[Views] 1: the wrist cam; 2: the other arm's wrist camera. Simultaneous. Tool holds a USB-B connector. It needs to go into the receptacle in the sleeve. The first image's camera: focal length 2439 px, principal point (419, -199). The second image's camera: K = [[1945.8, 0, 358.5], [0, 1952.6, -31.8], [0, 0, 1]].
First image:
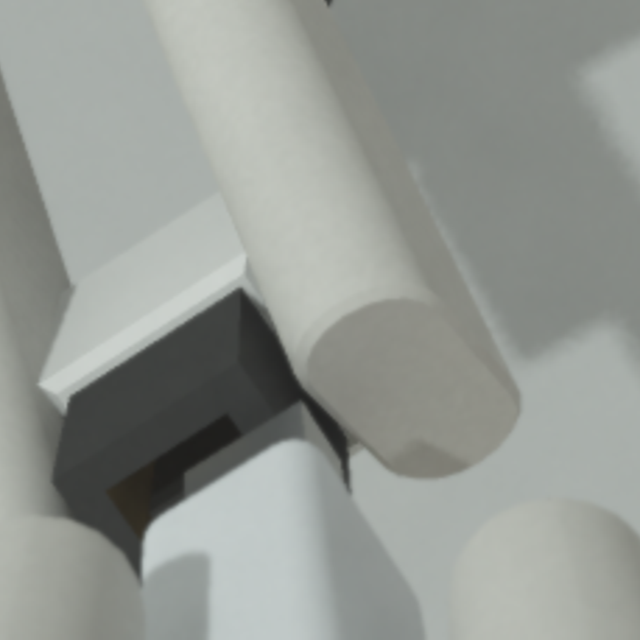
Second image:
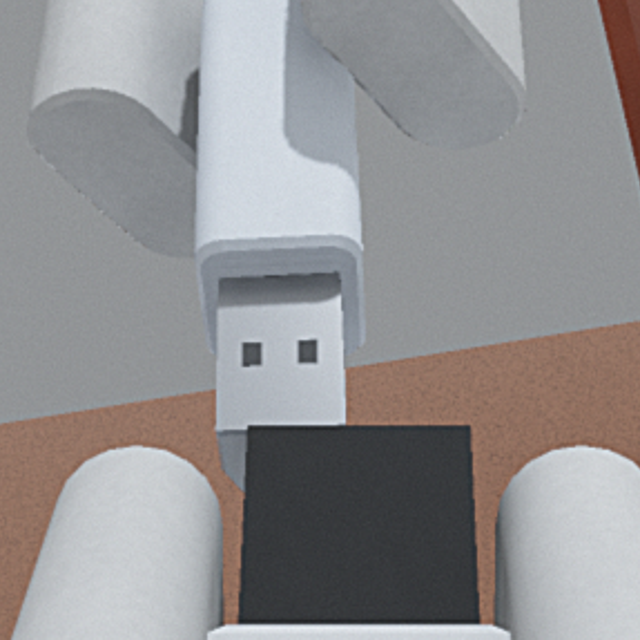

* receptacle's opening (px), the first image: (203, 504)
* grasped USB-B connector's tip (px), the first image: (275, 484)
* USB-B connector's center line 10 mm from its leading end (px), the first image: (281, 558)
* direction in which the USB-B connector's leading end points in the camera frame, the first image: [-0.09, -0.13, 0.99]
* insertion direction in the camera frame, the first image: [-0.06, -0.15, 0.99]
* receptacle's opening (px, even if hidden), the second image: (359, 482)
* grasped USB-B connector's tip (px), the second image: (284, 463)
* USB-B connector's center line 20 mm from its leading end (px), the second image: (281, 212)
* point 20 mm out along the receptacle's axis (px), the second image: (359, 225)
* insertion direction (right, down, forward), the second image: [0.00, 0.69, -0.72]
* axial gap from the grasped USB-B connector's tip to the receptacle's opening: 1.8 mm
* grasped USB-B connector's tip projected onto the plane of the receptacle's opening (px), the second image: (283, 488)
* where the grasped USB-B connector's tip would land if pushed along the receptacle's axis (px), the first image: (275, 472)
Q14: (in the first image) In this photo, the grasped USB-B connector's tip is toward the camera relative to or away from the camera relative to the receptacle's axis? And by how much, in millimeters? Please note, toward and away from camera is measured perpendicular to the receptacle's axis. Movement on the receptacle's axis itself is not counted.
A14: 2.1 mm toward
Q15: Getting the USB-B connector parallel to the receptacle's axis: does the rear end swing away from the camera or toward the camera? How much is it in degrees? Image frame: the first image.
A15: 1° away
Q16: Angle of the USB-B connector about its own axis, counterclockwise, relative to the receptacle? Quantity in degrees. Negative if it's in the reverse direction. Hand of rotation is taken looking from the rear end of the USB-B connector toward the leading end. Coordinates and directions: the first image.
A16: -2
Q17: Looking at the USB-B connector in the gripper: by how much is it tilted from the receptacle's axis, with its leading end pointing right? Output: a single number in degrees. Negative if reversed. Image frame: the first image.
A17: -2
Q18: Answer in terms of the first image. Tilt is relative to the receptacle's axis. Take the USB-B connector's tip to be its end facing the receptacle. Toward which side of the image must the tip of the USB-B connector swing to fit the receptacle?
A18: Right
